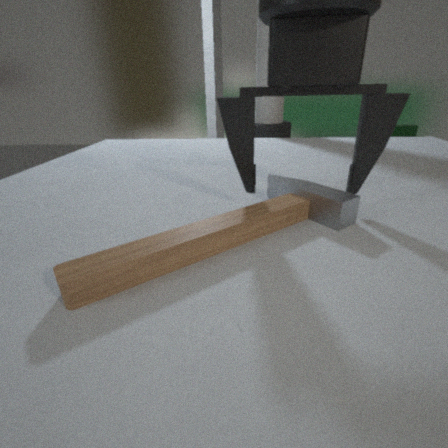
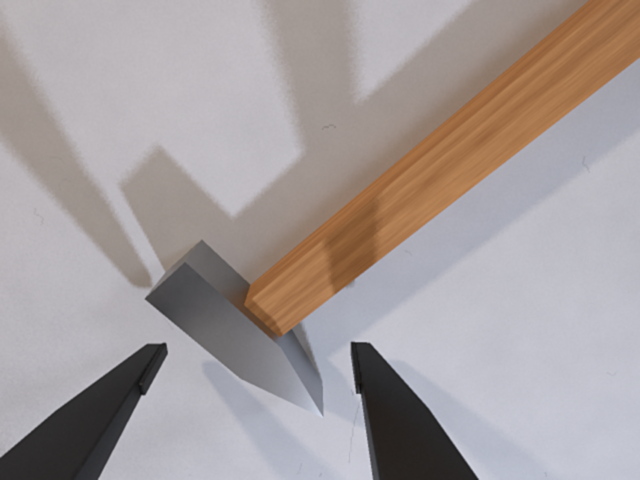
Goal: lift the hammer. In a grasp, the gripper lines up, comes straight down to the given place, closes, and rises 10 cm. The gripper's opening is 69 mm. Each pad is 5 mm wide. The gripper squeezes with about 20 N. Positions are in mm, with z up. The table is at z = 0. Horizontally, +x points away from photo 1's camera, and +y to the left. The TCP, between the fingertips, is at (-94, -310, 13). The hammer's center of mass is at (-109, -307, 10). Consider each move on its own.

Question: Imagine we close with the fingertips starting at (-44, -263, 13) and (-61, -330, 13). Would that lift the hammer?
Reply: No.

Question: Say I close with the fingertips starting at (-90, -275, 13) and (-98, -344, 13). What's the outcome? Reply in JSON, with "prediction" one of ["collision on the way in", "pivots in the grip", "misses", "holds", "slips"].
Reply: {"prediction": "holds"}

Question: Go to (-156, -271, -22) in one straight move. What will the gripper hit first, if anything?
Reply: The hammer

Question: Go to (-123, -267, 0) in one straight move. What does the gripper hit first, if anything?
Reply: The hammer
